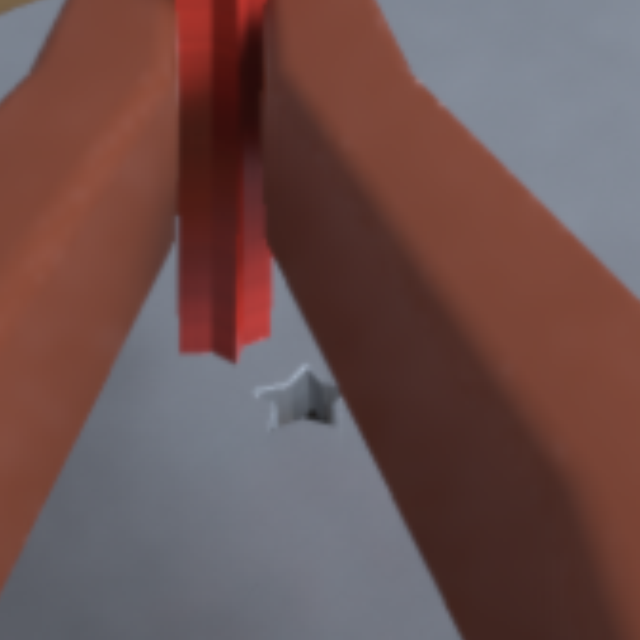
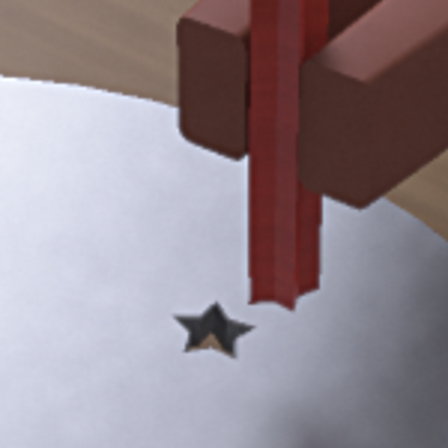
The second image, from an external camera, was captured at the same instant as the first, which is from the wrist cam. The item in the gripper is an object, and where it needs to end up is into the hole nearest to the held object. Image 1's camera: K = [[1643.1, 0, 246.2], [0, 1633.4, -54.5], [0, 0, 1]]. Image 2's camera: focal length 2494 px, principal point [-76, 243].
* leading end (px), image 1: [220, 338]
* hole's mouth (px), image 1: [304, 398]
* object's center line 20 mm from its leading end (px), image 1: [220, 138]
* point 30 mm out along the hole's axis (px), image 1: [263, 109]
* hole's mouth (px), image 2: [213, 330]
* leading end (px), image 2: [280, 290]
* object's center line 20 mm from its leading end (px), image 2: [282, 146]
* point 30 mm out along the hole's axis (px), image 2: [243, 133]
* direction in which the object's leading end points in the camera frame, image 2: [0.07, 0.79, 0.60]
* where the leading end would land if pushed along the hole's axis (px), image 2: [270, 347]
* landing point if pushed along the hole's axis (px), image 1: [233, 421]
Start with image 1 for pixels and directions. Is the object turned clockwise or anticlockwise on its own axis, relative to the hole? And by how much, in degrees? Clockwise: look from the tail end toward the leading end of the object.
clockwise, 13°
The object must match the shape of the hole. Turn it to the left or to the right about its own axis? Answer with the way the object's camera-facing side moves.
right
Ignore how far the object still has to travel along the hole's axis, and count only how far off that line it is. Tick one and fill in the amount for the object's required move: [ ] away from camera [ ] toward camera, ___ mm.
Away from camera, 1.7 mm
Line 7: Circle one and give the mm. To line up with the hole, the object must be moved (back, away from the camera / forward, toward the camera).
Back, away from the camera, 1.7 mm
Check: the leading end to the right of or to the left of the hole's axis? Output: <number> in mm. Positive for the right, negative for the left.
-6.6
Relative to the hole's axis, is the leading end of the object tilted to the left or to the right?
left
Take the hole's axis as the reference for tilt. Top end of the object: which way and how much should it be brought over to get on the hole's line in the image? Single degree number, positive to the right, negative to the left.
-8°
